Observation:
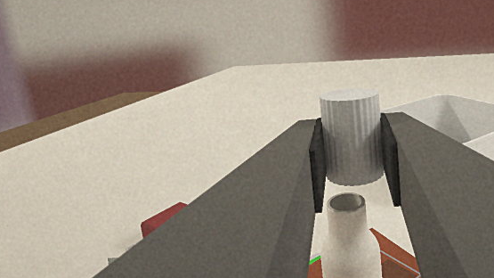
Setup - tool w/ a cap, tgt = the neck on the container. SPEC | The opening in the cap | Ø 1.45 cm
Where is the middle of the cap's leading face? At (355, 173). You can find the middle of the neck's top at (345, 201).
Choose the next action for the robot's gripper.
Swing the cap's top 2.7° toward the viewer, pivoting on its leading end. Move the cap 4.1 mm to the left and 3.8 mm toward the viewer. Then push it straight on.
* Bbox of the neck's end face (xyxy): [326, 192, 365, 212]
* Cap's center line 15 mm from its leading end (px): (351, 130)
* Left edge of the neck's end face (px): (326, 203)
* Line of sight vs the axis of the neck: 60.4°
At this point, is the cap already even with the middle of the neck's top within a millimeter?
No
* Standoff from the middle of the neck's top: 8.0 mm
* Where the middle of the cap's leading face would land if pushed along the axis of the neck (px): (357, 195)
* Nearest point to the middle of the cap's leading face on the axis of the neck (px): (343, 179)
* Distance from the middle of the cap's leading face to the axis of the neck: 5.6 mm
